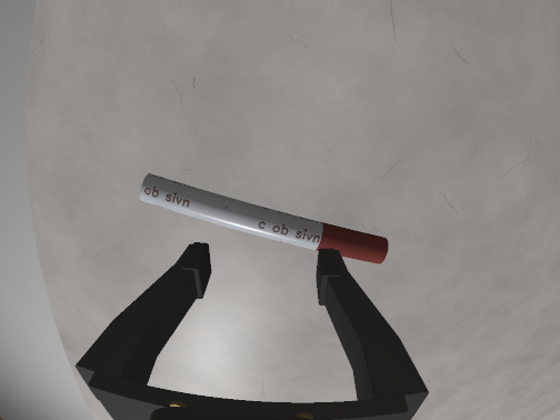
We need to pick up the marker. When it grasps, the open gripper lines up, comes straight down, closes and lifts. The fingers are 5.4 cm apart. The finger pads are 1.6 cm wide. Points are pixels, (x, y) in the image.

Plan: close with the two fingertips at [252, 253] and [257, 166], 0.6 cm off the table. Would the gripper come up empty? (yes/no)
no
